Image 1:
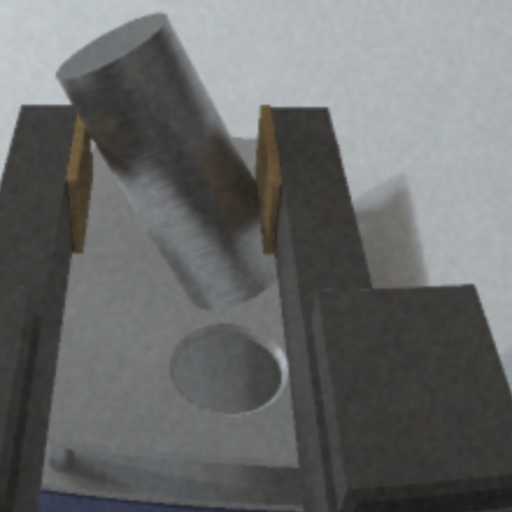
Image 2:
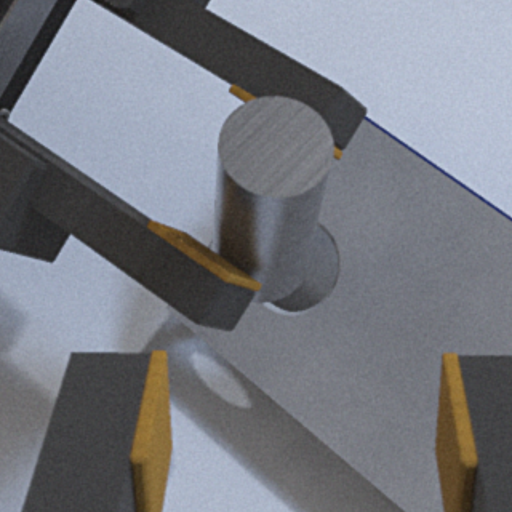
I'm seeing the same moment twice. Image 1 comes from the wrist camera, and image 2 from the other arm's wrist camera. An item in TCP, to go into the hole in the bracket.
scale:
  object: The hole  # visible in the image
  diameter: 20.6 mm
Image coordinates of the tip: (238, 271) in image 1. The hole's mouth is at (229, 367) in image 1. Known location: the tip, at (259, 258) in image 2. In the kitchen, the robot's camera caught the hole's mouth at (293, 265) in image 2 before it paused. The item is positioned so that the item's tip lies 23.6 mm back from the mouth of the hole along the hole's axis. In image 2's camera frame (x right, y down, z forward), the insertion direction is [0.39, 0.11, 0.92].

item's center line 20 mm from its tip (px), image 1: (186, 180)
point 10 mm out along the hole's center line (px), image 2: (275, 260)
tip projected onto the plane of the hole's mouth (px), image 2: (302, 271)
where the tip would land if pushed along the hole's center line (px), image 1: (227, 356)
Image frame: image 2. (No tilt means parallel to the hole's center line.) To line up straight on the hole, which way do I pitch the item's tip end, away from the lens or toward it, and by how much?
Toward the lens, 21.5°
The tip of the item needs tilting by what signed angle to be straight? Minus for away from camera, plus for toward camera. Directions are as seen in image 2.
+21.5°
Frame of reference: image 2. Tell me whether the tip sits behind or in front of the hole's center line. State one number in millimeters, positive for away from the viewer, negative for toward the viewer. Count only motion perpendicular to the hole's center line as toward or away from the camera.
-2.6
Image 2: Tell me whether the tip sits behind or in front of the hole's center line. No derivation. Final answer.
in front
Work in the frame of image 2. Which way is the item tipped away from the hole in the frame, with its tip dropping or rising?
dropping
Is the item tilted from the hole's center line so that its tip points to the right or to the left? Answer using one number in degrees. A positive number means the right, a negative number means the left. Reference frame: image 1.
+31.1
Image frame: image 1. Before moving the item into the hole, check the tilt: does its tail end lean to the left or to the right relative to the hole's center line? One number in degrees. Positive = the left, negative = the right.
+31.1
